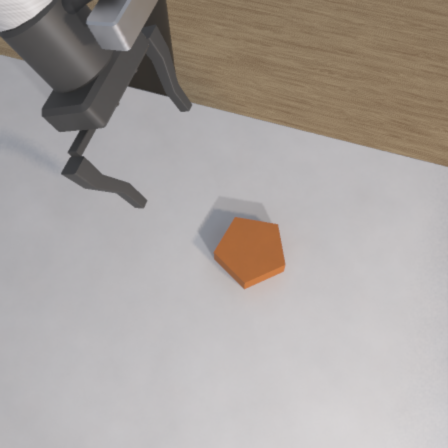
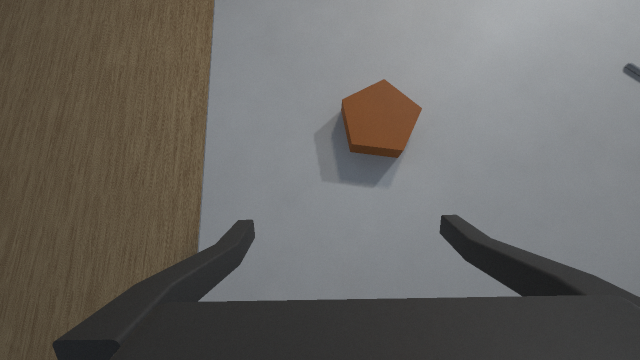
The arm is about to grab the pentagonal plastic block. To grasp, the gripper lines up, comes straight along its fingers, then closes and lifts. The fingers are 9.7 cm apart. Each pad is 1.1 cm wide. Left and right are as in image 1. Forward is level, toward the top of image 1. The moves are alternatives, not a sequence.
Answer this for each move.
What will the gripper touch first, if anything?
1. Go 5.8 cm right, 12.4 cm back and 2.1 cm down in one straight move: Nothing
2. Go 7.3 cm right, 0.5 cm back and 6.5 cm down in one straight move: The pentagonal plastic block
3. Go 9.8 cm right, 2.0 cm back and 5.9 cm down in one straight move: The pentagonal plastic block
